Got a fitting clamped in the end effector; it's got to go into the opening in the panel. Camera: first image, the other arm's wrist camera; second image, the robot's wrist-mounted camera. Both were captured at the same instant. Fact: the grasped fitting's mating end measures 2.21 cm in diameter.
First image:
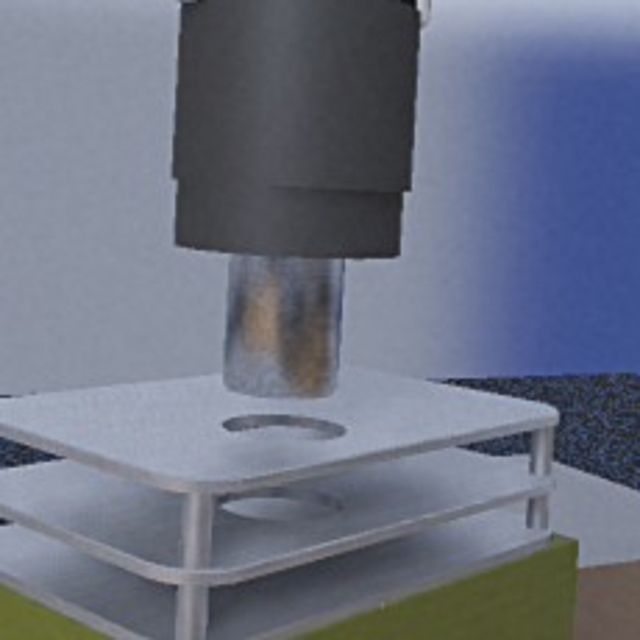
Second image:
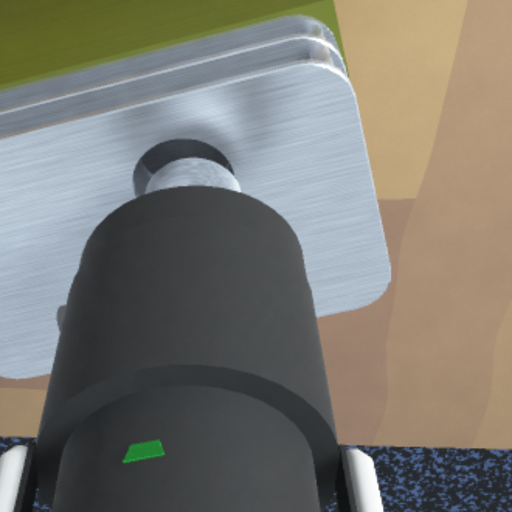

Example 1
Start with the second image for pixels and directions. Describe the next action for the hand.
Move the fitting 2.3 mm left and 1.4 mm away from the camera. Then slide it straight in.
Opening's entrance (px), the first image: (284, 427)
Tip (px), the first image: (279, 389)
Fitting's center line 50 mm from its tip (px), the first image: (294, 127)
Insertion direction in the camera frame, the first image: [-0.06, 1.00, 0.02]
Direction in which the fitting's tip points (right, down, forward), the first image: [-0.06, 1.00, 0.02]
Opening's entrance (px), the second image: (183, 182)
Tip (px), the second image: (193, 196)
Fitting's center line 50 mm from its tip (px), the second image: (190, 360)
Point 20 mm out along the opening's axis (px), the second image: (181, 234)
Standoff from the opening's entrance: 7.8 mm
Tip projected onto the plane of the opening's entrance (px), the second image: (193, 178)
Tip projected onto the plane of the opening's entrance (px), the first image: (277, 429)
